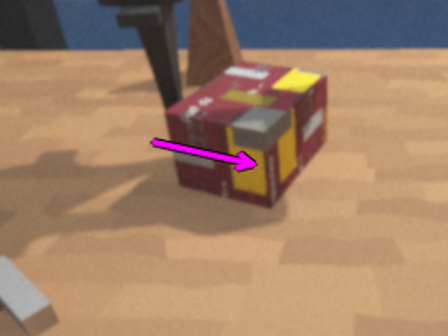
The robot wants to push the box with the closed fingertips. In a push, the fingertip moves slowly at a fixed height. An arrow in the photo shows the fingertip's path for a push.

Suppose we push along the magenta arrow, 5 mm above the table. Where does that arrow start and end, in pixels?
From (154, 142) to (252, 164)

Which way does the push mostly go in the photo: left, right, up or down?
right

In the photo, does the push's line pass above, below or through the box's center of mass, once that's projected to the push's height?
Below it

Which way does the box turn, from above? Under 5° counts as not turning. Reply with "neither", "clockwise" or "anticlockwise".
anticlockwise
